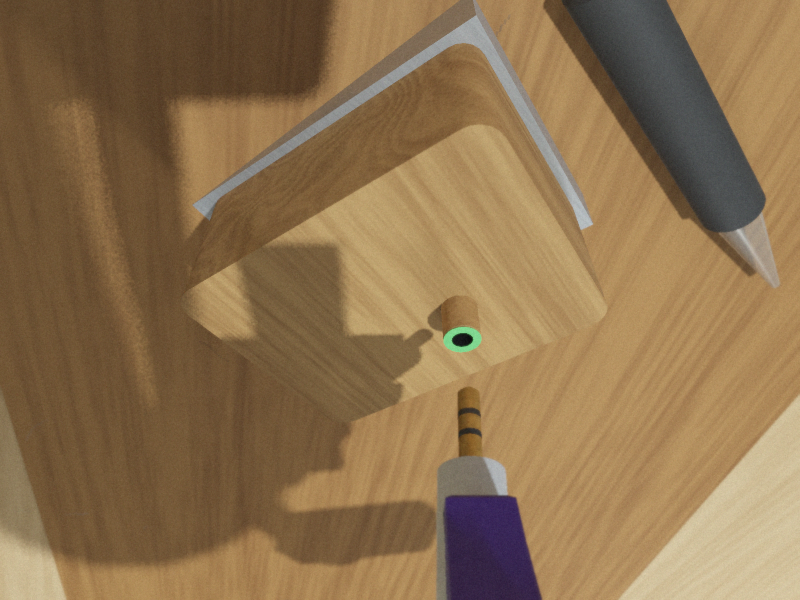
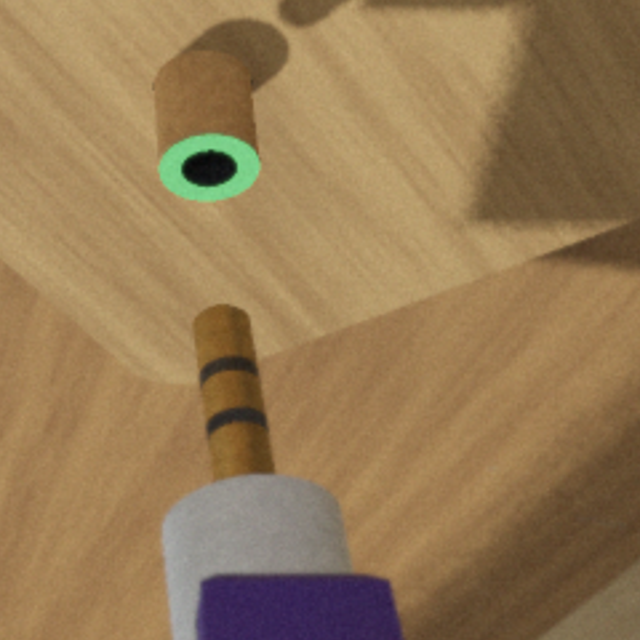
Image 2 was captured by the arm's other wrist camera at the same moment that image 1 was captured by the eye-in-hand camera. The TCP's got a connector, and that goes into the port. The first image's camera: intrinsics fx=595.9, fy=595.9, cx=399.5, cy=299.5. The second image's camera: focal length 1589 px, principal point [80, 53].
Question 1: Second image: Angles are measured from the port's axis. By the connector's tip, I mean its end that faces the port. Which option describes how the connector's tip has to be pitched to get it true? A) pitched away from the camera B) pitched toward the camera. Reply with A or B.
B
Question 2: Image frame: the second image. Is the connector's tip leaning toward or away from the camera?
It's leaning away from the camera.
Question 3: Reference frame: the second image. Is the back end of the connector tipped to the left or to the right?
right
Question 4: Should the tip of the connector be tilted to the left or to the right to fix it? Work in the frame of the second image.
The tip should be tilted to the right.
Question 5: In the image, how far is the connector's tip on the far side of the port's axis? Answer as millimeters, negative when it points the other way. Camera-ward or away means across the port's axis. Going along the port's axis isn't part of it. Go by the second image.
1
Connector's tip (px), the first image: [468, 391]
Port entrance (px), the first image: [462, 339]
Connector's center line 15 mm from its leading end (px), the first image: [471, 479]
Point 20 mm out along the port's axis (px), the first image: [472, 440]
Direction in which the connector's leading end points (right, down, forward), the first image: [0.05, -0.73, 0.68]
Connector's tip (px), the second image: [220, 316]
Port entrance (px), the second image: [209, 168]
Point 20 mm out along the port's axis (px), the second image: [231, 437]
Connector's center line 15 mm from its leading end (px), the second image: [254, 541]
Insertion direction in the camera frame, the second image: [0.00, -0.70, 0.71]
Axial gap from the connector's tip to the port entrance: 11 mm
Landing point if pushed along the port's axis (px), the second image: [208, 174]
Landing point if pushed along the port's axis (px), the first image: [462, 337]
